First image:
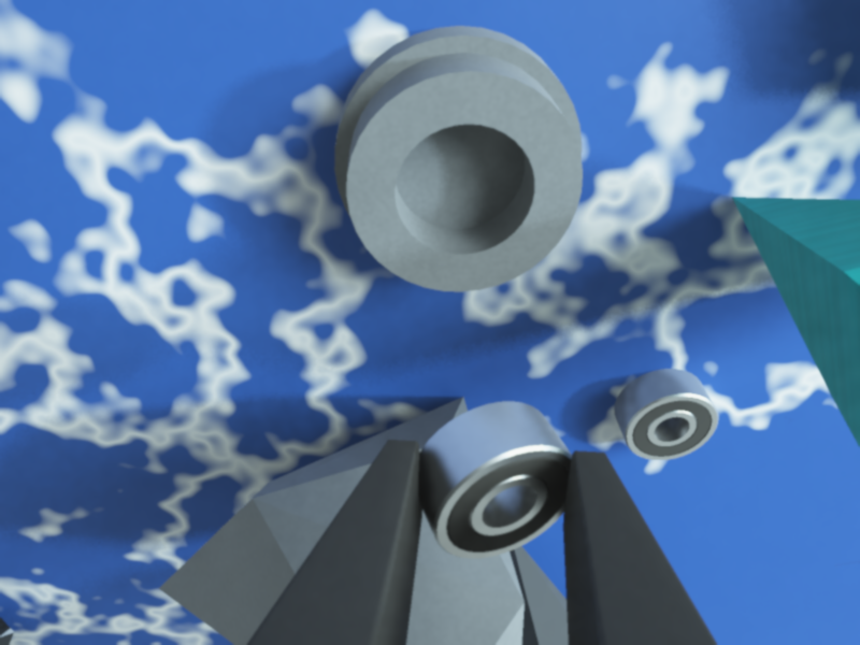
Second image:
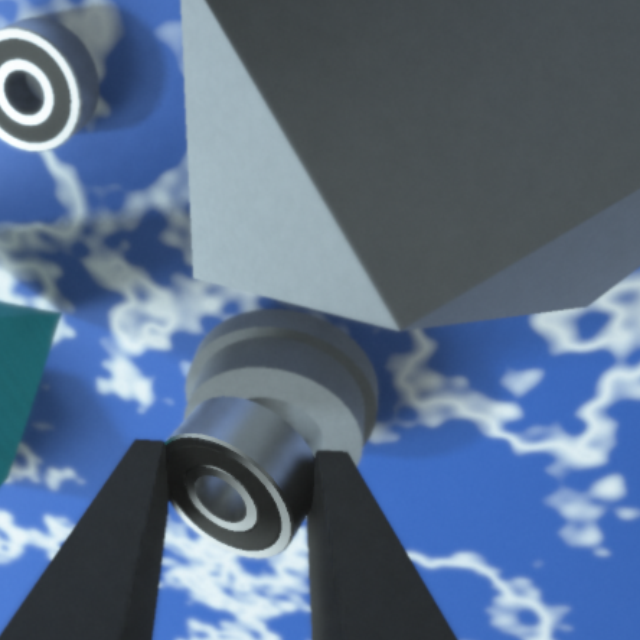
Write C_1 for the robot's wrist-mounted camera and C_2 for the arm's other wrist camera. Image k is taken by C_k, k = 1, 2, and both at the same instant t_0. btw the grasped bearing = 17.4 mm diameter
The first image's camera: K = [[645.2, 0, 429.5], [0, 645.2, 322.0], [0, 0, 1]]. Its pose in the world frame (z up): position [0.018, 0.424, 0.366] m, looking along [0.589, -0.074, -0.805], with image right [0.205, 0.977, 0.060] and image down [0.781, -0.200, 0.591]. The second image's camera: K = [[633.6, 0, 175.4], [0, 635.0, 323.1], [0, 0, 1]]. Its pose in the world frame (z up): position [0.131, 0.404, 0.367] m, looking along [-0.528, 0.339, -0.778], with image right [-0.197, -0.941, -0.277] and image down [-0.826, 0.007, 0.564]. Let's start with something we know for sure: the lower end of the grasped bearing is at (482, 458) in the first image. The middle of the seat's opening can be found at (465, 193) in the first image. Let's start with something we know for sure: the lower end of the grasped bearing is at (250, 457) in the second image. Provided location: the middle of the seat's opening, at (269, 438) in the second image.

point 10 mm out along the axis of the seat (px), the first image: (474, 230)
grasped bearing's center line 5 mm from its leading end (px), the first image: (500, 491)
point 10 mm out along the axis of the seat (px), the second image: (259, 483)
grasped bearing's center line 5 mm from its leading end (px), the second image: (230, 485)
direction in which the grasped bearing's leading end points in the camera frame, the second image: [0.54, -0.49, 0.68]
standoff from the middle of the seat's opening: 25.1 mm
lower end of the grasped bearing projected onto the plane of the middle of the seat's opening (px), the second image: (281, 334)
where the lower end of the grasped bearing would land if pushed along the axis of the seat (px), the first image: (461, 329)
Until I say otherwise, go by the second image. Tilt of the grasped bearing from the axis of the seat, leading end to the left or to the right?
right
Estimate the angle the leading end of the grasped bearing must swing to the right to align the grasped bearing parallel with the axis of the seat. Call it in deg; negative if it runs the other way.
-17
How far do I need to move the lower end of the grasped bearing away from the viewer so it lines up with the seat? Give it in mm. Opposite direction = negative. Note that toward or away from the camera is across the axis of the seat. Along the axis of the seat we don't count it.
21.7
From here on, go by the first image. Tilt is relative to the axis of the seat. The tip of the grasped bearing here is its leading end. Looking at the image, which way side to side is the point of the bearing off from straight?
Left
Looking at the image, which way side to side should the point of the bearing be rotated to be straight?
Right
